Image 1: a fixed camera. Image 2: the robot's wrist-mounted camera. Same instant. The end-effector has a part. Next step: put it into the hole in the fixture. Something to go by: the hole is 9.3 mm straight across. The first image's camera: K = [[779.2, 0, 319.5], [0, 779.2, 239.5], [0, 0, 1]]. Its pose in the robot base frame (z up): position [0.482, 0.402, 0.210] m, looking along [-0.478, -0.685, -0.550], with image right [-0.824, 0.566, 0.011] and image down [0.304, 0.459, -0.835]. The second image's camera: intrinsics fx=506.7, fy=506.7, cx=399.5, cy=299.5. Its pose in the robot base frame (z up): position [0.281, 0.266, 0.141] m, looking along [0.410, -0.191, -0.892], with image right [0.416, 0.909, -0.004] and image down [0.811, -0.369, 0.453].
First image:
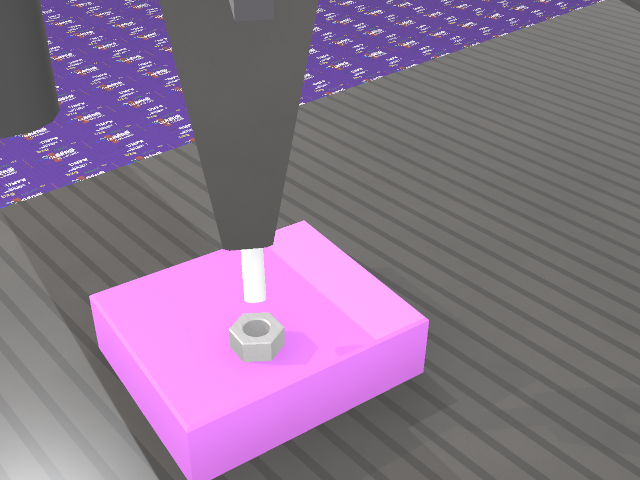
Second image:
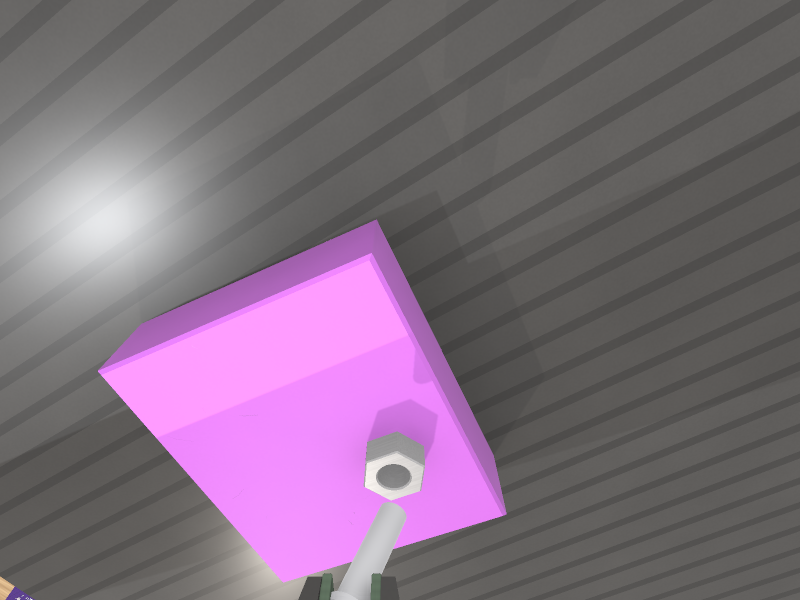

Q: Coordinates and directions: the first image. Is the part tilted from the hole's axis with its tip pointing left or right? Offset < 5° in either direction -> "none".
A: none

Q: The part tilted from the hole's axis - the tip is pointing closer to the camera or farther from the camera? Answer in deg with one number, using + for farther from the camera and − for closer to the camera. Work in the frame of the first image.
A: -21
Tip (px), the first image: (255, 299)
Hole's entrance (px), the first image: (256, 327)
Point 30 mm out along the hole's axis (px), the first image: (253, 256)
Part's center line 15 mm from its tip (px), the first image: (252, 256)
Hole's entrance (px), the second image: (393, 477)
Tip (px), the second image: (393, 513)
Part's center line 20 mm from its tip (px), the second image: (360, 580)
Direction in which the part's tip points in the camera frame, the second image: [0.36, -0.42, 0.83]
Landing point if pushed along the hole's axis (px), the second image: (393, 477)
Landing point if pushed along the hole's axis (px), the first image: (256, 327)
